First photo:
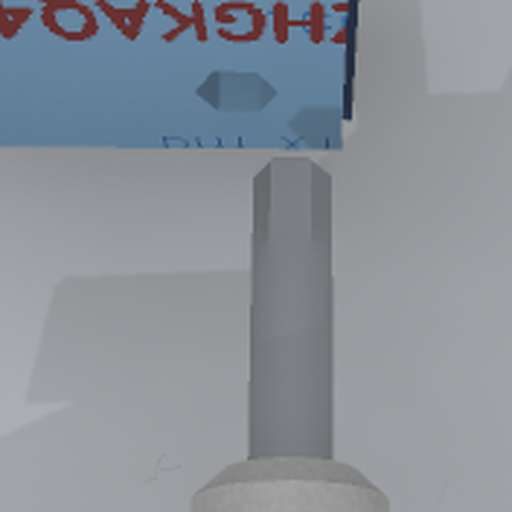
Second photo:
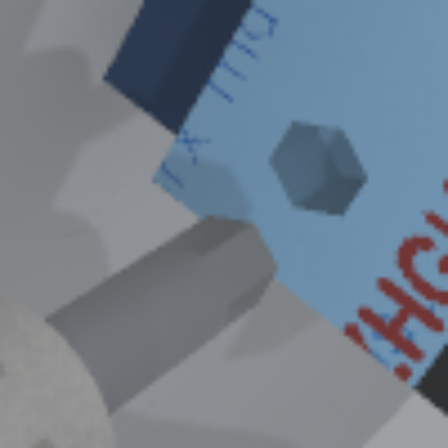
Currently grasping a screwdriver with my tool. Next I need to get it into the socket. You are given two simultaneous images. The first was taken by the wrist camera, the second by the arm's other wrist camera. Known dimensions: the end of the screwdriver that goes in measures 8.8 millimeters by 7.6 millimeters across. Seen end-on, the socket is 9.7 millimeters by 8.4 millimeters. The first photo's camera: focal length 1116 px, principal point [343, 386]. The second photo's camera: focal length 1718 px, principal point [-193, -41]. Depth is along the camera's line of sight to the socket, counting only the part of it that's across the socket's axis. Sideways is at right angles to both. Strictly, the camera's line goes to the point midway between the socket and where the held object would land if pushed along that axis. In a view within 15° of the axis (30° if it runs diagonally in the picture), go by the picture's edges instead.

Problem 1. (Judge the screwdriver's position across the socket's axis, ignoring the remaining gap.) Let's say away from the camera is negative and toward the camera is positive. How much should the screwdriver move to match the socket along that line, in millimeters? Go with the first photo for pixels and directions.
-0.7 mm

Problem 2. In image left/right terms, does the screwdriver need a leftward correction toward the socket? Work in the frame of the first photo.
Yes

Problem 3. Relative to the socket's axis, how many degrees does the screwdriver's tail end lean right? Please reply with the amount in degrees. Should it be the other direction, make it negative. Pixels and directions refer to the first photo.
0

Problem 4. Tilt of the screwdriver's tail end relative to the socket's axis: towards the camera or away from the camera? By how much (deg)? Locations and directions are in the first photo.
0 degrees

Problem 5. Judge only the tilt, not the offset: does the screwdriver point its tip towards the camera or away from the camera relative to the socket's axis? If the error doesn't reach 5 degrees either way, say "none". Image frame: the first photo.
none
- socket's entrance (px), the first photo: [236, 92]
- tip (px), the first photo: [292, 172]
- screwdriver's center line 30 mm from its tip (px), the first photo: [290, 430]
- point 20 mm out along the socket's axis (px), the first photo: [232, 252]
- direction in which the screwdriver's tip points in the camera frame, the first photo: [-0.01, -0.95, 0.30]
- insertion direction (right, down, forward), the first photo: [0.00, -0.96, 0.29]
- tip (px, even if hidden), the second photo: [235, 257]
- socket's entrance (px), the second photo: [317, 168]
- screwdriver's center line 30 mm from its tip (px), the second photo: [53, 382]
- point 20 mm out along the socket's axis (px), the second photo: [213, 235]
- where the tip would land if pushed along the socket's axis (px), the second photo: [287, 222]
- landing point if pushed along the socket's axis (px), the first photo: [293, 91]

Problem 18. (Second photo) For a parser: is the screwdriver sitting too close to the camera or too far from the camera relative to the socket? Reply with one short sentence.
It is too far from the camera.

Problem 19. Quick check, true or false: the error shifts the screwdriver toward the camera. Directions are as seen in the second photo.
False
